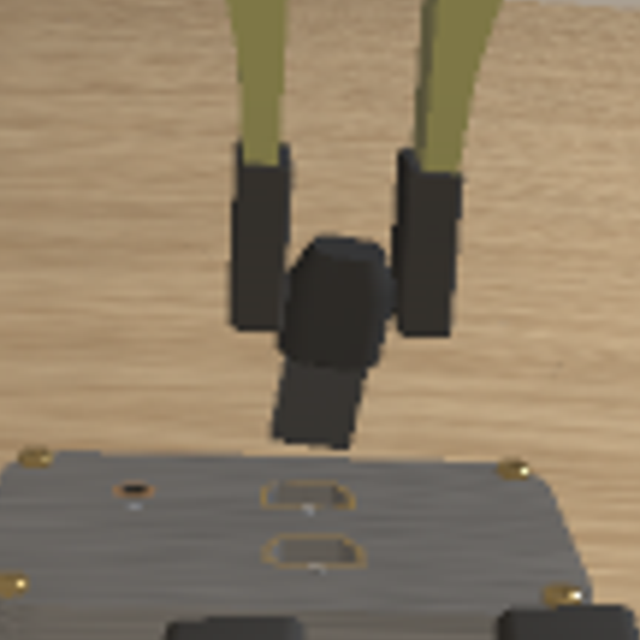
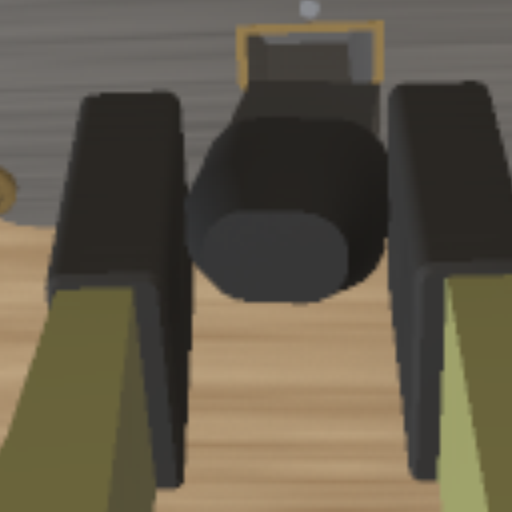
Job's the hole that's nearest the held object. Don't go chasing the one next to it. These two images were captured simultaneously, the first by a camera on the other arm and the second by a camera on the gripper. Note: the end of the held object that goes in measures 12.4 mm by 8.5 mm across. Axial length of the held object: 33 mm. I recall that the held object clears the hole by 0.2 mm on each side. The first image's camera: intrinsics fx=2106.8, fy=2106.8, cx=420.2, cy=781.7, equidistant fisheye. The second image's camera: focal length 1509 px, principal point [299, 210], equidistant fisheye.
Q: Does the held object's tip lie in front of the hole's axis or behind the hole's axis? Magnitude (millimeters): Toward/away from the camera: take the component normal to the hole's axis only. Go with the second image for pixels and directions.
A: 0.0 mm

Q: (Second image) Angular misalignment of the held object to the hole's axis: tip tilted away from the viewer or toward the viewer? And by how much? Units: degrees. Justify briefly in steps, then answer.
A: Tip at [314, 123]
30 mm back along its center line: [279, 243]
If it were straight, that would be at [328, 315]
The difference has a component of 68.4 px toward the viewer
At about 10.32 px/mm, that's 68.4 / 10.32 = 6.6 mm
Its tail end leans asin(6.6 / 30) = 13° that way, so its tip points away from the viewer
Answer: away, 13°

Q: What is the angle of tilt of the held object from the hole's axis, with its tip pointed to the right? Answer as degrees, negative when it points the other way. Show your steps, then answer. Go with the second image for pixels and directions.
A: Tip at [314, 123]
30 mm back along its center line: [279, 243]
If it were straight, that would be at [328, 315]
The difference has a component of 43.1 px to the left
At about 12.71 px/mm, that's 43.1 / 12.71 = 3.4 mm
Its tail end leans asin(3.4 / 30) = 7° that way, so its tip points to the right
Answer: +7
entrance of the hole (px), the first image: [306, 494]
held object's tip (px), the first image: [309, 432]
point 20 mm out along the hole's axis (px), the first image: [312, 374]
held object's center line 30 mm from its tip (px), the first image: [345, 264]
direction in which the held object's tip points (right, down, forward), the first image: [-0.21, 0.74, 0.63]
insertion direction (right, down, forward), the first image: [-0.07, 0.88, 0.48]
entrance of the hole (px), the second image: [310, 71]
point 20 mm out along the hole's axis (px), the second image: [318, 177]
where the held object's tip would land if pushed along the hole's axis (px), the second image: [311, 71]
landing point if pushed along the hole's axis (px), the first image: [306, 494]
